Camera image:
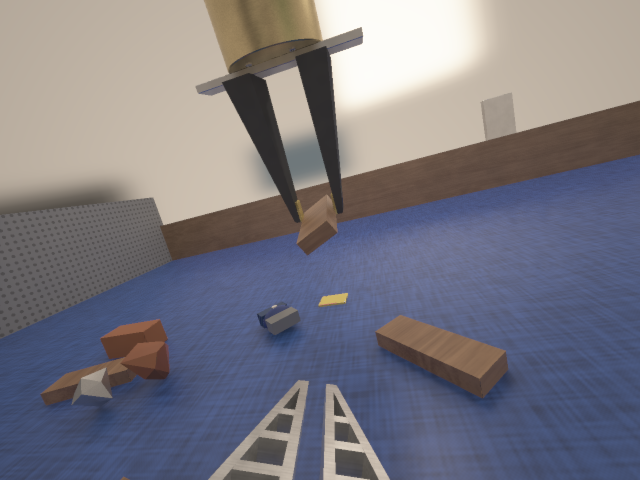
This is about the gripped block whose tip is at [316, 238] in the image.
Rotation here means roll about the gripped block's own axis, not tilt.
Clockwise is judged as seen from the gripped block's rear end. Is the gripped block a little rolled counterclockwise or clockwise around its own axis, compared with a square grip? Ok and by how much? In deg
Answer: 25.1° clockwise
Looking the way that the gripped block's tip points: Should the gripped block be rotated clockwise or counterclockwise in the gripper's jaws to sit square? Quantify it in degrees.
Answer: 25.1° counterclockwise
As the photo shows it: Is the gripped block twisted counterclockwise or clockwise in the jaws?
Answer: Counterclockwise
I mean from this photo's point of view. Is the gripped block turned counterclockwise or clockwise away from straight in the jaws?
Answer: Counterclockwise
